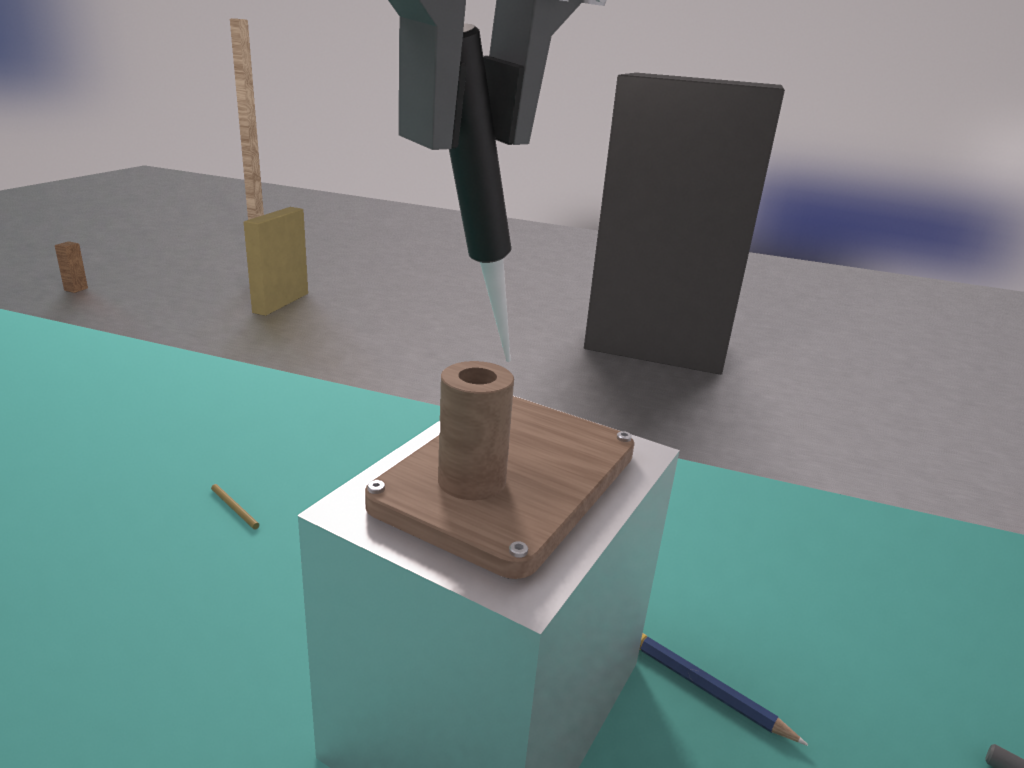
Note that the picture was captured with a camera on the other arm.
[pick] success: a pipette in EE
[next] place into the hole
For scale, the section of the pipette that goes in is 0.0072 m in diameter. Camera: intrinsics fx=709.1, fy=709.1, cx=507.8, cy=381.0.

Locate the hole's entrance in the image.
[477, 375]

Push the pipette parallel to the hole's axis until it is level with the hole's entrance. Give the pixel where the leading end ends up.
[505, 393]

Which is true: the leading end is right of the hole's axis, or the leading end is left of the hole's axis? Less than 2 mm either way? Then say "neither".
Right

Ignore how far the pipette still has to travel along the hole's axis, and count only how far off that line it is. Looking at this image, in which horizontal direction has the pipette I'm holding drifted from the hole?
To the right.

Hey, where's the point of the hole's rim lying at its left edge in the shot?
[458, 374]

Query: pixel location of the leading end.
[508, 360]

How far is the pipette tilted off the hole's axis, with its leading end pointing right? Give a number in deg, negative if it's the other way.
11

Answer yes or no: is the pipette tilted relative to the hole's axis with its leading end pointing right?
Yes

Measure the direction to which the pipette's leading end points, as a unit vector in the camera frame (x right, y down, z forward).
[0.13, 0.78, 0.61]

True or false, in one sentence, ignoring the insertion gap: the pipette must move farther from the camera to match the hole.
True, it must move farther from the camera.

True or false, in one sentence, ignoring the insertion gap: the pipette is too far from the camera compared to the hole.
False, it is not too far from the camera.

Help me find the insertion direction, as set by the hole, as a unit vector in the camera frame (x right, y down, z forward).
[-0.07, 0.90, 0.43]

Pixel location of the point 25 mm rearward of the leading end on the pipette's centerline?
[497, 293]

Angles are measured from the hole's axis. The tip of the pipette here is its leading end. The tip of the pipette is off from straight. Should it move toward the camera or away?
toward

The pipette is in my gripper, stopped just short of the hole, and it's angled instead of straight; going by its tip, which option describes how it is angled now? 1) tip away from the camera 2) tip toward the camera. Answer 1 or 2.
1
